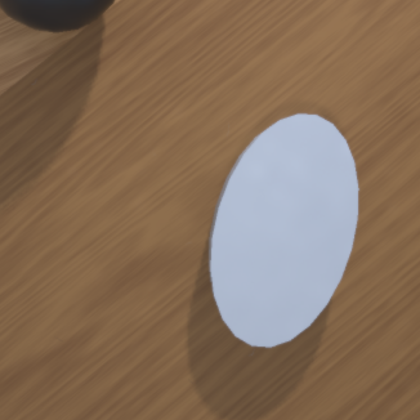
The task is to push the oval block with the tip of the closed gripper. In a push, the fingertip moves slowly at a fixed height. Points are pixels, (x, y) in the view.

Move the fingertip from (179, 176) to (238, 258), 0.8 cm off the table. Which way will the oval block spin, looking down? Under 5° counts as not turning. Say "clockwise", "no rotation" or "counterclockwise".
counterclockwise
